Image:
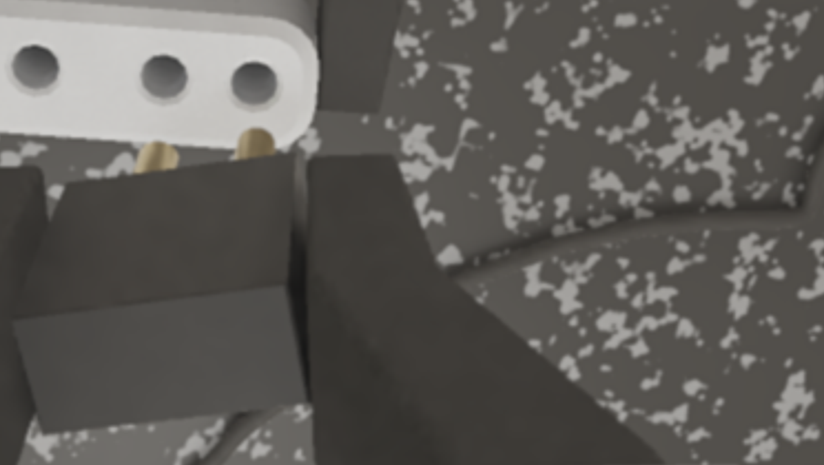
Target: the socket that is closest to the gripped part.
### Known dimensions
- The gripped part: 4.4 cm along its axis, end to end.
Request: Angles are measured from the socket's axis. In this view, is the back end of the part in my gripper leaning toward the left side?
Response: Yes
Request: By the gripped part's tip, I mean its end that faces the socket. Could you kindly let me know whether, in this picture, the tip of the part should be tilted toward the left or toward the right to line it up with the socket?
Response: The tip should be tilted toward the left.
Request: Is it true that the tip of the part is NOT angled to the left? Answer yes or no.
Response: yes
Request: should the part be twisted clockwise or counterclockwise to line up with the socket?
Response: clockwise
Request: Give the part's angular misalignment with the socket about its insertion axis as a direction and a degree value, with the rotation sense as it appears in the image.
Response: anticlockwise 14 deg
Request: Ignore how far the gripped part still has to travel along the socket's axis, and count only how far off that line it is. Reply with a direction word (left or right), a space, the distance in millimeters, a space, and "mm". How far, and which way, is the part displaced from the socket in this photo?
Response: right 1.2 mm
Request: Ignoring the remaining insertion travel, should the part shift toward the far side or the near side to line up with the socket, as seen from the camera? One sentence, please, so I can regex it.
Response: It should shift toward the near side.
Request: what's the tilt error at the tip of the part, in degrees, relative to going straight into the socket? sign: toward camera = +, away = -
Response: +2°
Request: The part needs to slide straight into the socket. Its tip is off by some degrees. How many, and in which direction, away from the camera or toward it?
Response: 2 degrees, toward the camera.
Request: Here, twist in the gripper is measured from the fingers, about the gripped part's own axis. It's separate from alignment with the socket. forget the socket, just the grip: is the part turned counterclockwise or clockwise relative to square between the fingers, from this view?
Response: counterclockwise
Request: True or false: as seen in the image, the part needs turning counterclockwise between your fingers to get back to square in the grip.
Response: False
